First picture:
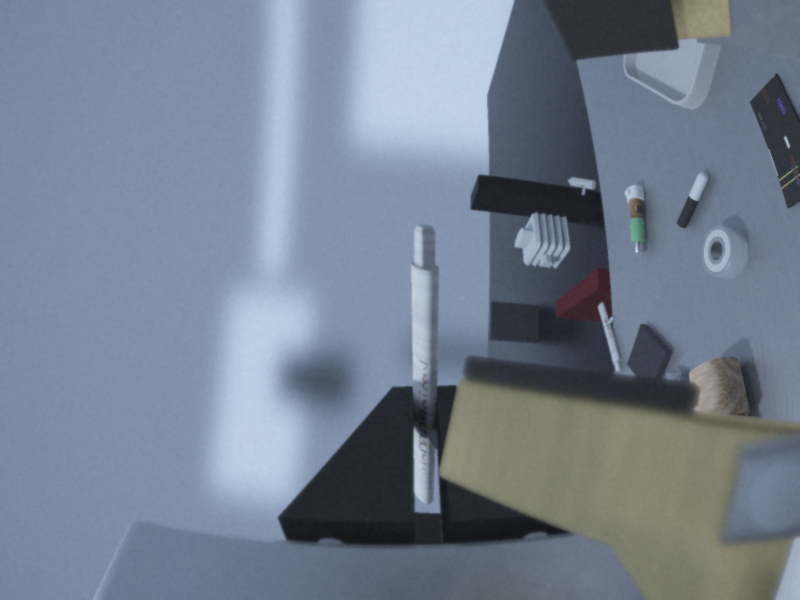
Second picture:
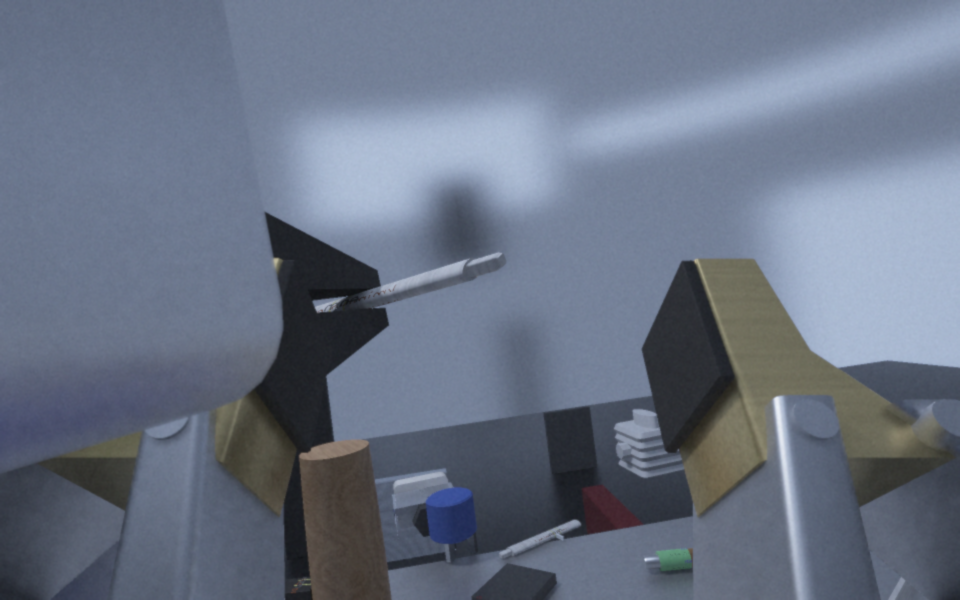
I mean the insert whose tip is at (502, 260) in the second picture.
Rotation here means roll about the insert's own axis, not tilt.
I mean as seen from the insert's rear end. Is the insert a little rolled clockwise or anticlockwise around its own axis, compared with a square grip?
Clockwise

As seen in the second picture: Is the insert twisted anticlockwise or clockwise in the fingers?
Anticlockwise

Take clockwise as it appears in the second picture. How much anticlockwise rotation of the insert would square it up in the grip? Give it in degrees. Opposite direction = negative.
-20

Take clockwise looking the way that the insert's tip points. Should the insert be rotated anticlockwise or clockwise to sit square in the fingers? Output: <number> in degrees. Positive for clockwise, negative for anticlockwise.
-20
